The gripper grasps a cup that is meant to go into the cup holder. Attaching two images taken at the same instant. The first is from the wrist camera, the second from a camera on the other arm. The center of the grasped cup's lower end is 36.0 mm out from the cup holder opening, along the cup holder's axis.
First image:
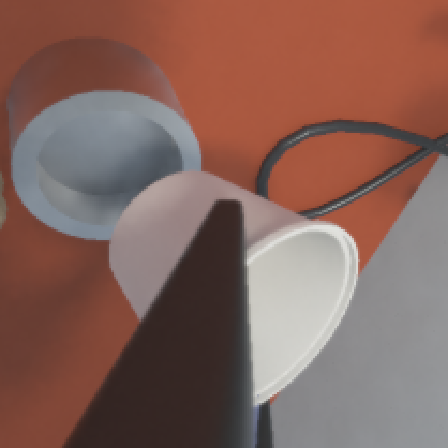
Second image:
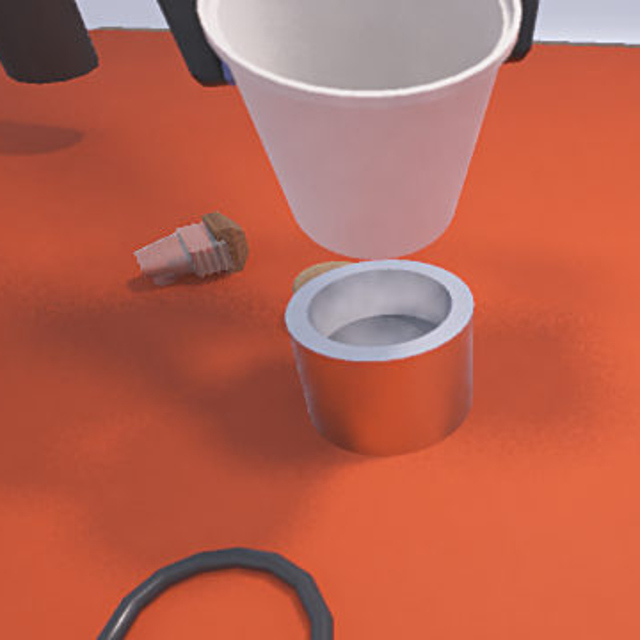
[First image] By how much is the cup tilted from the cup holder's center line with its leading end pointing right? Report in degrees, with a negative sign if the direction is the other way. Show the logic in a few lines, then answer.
Leading end at (177, 235)
30 mm back along its center line: (244, 296)
If it were straight, that would be at (205, 316)
The difference has a component of 43.7 px right
At about 4.22 px/mm, that's 43.7 / 4.22 = 10.4 mm
Its back end leans asin(10.4 / 30) = 20° that way, so its leading end points left
Answer: -20
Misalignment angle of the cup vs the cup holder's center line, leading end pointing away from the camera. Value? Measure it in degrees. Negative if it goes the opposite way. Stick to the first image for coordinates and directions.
+1
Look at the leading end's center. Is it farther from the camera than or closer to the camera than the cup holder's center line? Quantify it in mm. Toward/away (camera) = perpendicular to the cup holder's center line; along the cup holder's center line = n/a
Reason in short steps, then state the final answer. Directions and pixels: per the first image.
The first image: leading end at (177, 235), cup holder at (113, 172)
The second image: leading end at (374, 197), cup holder at (380, 304)
Let g be the gap along the axis, d the offset away from the first image's camera, and s the offset to the right in the first image
s ≈ 11.6 mm
In the first image it looks 19.6 mm out along the axis: 0.58 g + 0.81 d - 0.05 s = 19.6
In the second image it looks 24.8 mm out along the axis: 0.86 g - 0.03 d - 0.52 s = 24.8
Solving: g = 35.8 mm, d = -0.7 mm
Answer: closer, 0.7 mm
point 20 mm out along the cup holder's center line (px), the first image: (124, 212)
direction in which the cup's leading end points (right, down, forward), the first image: [-0.70, -0.51, 0.51]
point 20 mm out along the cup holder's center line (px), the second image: (372, 240)
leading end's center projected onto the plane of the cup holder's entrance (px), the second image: (388, 325)
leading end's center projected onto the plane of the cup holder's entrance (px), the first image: (150, 161)
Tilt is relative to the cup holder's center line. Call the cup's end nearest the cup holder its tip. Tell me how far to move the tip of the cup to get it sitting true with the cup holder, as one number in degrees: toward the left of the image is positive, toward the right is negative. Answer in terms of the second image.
-2°
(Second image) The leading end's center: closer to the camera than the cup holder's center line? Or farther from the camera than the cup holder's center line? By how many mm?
closer, 11.6 mm
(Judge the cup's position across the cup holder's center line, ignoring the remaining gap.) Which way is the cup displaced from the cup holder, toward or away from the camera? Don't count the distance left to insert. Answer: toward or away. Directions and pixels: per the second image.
toward
